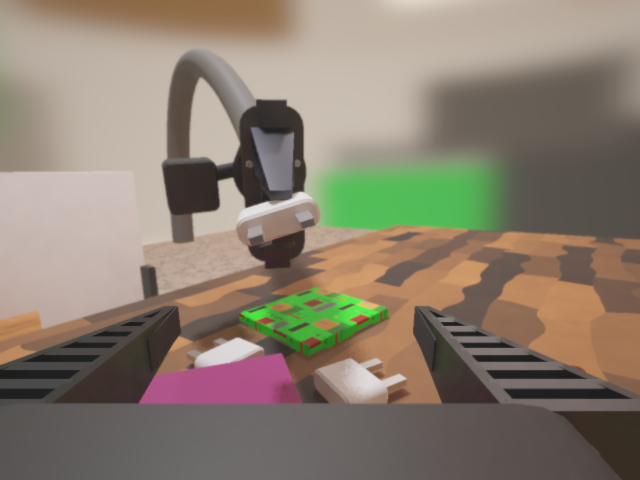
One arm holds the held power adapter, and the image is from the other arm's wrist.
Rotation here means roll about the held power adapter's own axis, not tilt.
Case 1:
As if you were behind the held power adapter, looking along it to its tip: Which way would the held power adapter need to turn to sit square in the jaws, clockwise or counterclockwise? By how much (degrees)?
15 degrees counterclockwise
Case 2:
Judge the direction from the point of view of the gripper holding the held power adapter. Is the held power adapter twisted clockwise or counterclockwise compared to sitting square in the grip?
clockwise
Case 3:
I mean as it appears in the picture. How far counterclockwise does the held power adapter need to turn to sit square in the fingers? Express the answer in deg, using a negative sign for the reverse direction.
-15
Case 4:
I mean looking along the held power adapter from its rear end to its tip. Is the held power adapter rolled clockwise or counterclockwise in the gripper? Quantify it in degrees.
15 degrees clockwise
